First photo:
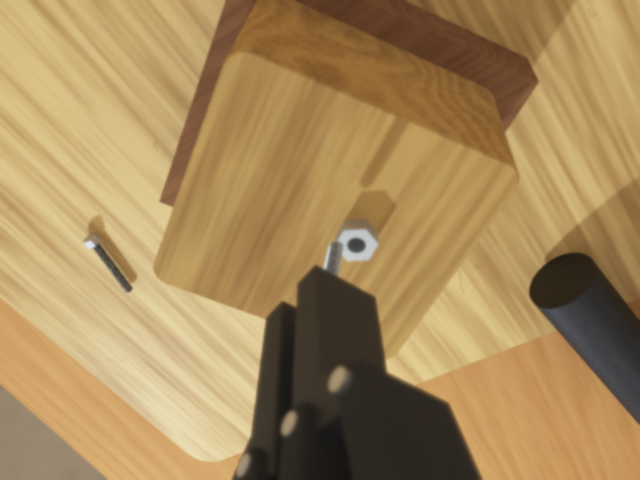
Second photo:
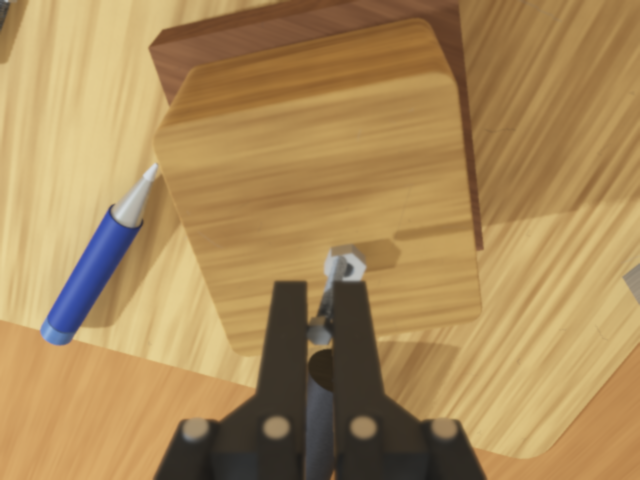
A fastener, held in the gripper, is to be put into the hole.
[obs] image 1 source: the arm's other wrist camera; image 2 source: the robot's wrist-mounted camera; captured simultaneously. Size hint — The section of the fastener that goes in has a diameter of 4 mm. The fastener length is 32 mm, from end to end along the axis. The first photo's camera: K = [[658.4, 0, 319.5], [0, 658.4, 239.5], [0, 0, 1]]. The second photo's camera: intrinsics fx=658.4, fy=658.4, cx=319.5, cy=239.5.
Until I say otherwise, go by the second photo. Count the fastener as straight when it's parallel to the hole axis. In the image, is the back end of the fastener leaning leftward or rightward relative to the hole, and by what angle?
Leftward, 10°
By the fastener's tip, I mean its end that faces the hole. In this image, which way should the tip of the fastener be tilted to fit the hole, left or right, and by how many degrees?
Left, 10 degrees
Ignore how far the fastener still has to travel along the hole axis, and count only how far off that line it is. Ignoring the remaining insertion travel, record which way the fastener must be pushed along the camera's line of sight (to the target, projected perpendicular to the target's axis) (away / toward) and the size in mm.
Away, 5.6 mm
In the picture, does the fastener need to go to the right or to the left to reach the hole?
It needs to go to the right.
